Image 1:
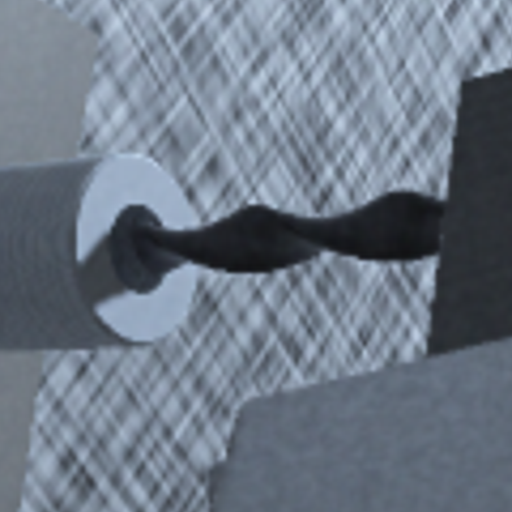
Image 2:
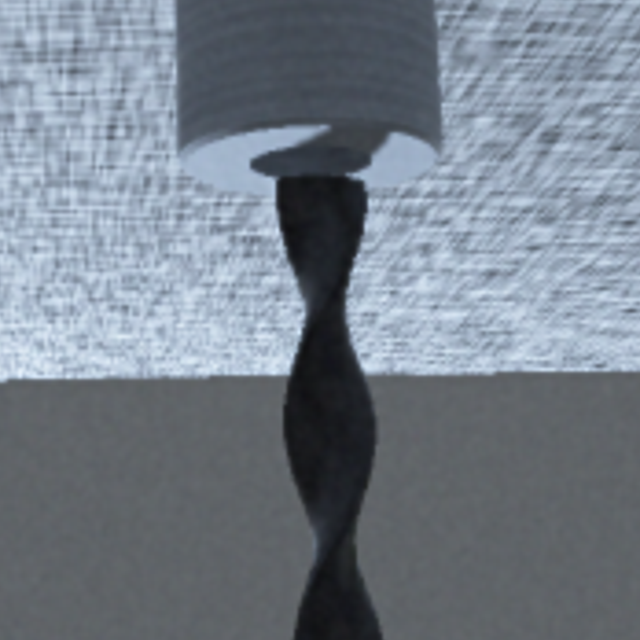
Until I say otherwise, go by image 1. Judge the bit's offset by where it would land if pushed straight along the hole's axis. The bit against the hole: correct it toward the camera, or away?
away
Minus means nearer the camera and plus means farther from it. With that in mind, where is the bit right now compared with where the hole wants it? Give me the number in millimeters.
-0.7 mm
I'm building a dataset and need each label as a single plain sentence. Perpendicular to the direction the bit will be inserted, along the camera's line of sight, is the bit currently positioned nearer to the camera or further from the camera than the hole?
It is positioned nearer to the camera.
